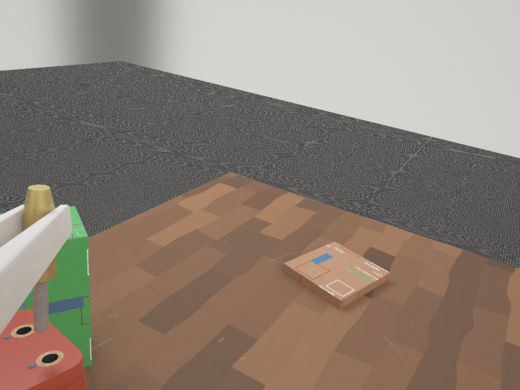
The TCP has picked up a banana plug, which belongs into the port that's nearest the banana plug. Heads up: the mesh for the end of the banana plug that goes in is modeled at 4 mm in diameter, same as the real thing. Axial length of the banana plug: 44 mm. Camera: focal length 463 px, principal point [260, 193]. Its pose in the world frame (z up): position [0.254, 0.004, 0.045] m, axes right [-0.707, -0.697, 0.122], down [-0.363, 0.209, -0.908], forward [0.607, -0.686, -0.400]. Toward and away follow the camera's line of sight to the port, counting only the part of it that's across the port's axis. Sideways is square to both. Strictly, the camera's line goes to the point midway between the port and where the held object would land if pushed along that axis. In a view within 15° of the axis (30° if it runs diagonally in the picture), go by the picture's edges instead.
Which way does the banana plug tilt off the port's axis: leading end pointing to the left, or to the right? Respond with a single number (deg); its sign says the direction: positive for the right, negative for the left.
-6

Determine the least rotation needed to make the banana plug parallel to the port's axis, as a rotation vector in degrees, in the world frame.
[-5, 5, 1]

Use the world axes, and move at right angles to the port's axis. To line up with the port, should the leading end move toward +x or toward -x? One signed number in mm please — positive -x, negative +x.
0.4

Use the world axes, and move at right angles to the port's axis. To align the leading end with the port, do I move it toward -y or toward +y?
-y

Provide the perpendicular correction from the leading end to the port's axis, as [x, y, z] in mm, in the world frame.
[-0.4, -1.1, 0.1]

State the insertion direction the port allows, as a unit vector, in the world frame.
[-0.17, 0.00, -0.99]

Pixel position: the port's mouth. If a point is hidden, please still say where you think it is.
[50, 358]

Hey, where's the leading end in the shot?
[41, 330]

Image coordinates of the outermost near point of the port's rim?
[50, 362]

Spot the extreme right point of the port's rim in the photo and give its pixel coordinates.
[58, 356]

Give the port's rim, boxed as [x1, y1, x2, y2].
[41, 353, 58, 363]

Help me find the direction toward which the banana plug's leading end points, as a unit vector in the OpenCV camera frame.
[-0.12, 0.95, 0.29]

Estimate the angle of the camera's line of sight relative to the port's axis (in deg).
57°

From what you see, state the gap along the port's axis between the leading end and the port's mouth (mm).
10.2 mm

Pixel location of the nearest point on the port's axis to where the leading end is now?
[45, 329]

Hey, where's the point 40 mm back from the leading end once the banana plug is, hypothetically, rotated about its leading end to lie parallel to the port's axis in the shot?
[20, 201]

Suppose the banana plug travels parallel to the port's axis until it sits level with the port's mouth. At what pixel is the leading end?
[45, 359]
